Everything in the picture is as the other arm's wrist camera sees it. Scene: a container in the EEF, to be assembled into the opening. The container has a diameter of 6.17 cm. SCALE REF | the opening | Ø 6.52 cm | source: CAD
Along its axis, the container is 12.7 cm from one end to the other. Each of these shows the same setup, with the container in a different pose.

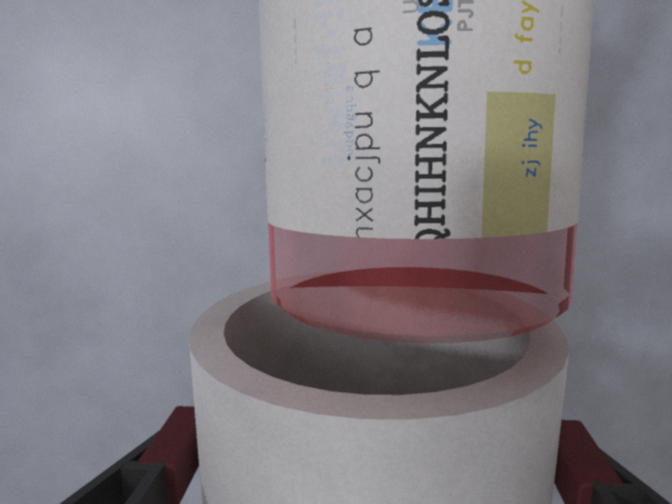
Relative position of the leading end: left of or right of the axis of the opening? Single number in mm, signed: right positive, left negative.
+8.7
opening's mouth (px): (373, 319)
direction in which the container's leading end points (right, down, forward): [0.02, 0.98, 0.18]
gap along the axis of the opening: 6.0 mm

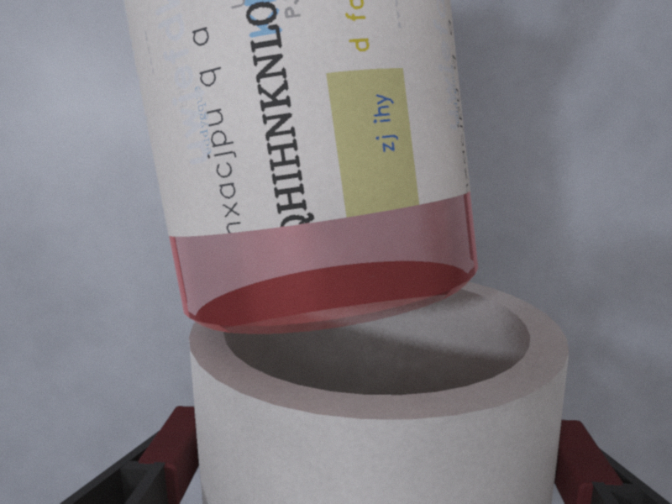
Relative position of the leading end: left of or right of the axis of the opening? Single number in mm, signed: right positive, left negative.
-9.2
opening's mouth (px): (373, 319)
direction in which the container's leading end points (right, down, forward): [0.14, 0.98, 0.14]
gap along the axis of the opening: 7.4 mm

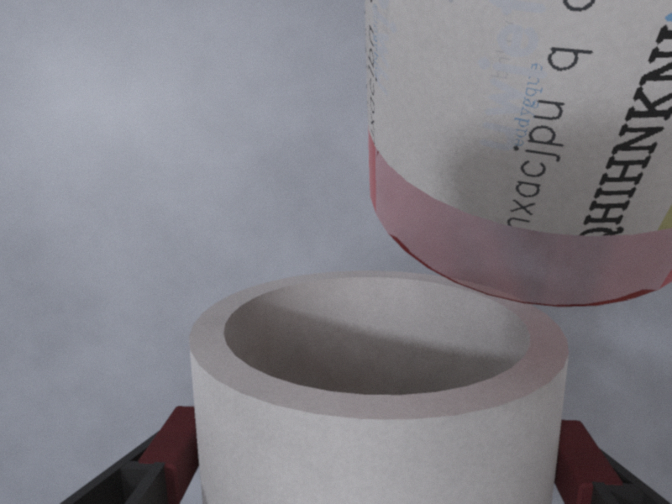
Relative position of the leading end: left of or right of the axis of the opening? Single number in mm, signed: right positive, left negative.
+29.7
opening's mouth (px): (373, 319)
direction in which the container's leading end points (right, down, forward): [0.07, 0.69, 0.72]
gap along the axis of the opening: 29.2 mm

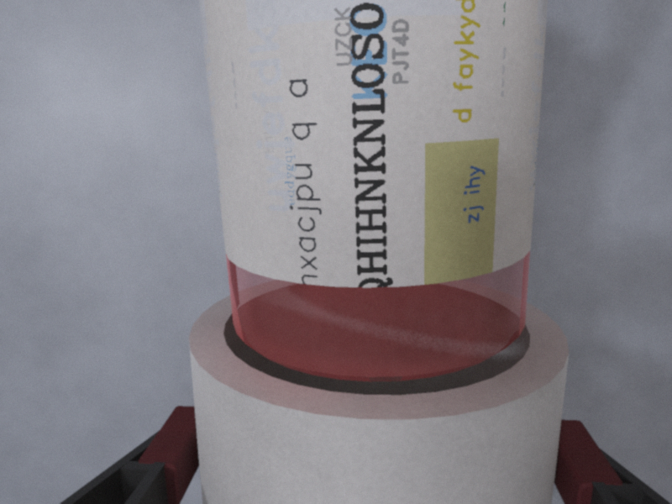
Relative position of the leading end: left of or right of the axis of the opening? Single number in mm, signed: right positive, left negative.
+0.5
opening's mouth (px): (373, 319)
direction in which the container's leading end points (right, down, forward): [0.04, 0.96, 0.27]
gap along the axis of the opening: 1.6 mm
